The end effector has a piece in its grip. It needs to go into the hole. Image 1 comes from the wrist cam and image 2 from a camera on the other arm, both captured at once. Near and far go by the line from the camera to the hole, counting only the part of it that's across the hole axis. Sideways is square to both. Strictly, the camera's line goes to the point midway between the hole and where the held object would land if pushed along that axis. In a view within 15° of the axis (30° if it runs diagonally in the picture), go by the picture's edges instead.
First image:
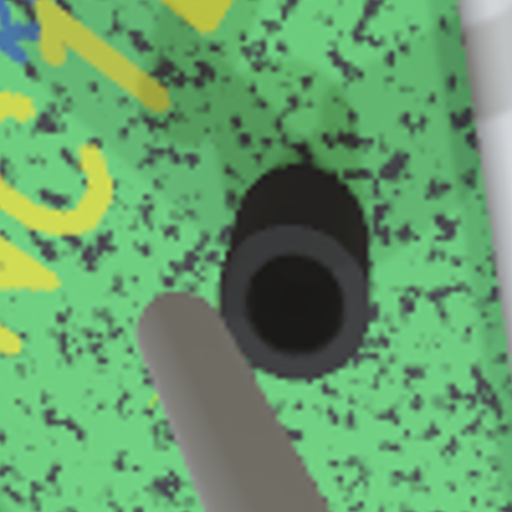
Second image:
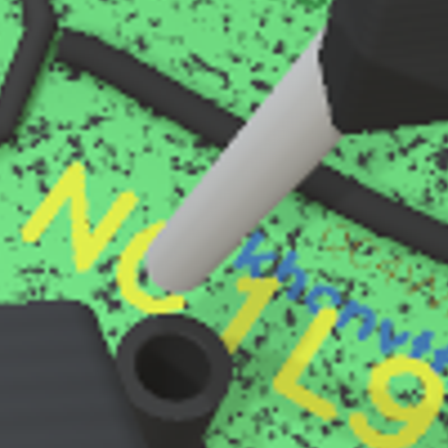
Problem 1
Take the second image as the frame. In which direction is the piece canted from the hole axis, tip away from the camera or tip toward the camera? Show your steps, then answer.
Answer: If it were straight, the piece would be seen about 30° from end-on
It's seen about 19° from end-on
Its tail end leans 30 - 19 = 11° toward the camera, so its tip points away from the camera
Final answer: away
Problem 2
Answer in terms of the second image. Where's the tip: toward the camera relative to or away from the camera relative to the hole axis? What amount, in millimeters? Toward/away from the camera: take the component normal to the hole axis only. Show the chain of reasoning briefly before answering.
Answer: The second image: tip at (177, 261), hole at (173, 365)
The first image: tip at (180, 335), hole at (294, 305)
Let g be the gap along the axis, d the offset away from the second image's camera, and s the offset to the right in the second image
s ≈ -5.4 mm
In the second image it looks 13.7 mm out along the axis: 0.45 g + 0.89 d + 0.02 s = 13.7
In the first image it looks -11.4 mm across the axis (right is positive): -0.96 d + 0.29 s = -11.4
Solving: g = 10.4 mm, d = 10.2 mm
Final answer: away, 10.2 mm
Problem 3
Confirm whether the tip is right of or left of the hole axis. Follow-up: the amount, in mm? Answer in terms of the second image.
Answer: left, 5.4 mm
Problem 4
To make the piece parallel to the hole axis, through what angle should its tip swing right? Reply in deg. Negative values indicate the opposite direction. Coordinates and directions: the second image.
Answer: 6
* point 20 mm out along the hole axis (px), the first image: (288, 363)
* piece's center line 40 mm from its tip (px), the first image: (246, 471)
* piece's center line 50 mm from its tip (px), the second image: (272, 153)
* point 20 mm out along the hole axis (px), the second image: (201, 304)
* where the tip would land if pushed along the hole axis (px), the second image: (163, 294)
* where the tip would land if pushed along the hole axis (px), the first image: (189, 306)
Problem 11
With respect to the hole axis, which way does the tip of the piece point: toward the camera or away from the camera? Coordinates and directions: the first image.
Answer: away
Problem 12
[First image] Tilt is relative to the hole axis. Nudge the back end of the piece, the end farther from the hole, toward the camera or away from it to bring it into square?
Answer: Away from it
